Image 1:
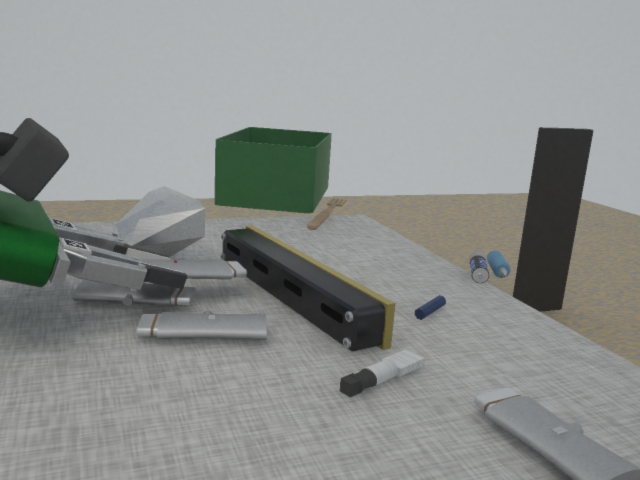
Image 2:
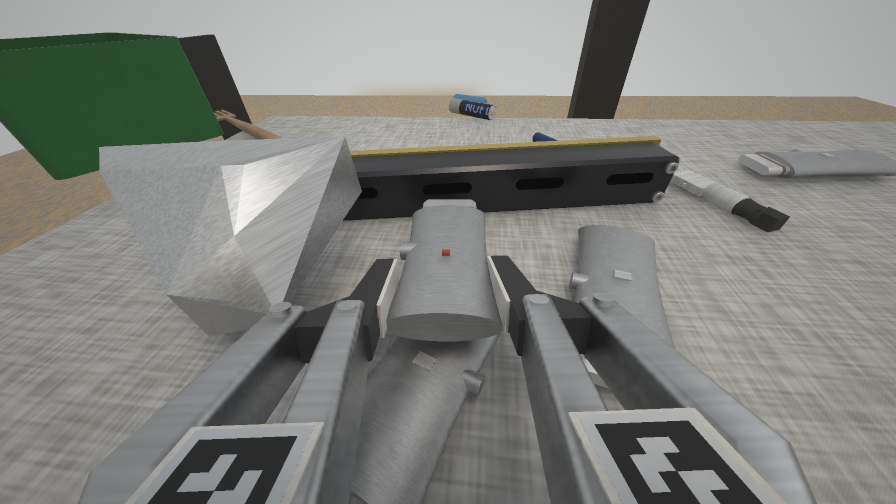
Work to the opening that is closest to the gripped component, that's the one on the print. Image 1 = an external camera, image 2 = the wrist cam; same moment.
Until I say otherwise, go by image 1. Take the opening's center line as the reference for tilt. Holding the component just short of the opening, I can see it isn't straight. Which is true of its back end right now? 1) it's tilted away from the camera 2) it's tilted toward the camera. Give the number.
1
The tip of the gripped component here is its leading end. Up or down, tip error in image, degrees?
Down 7°
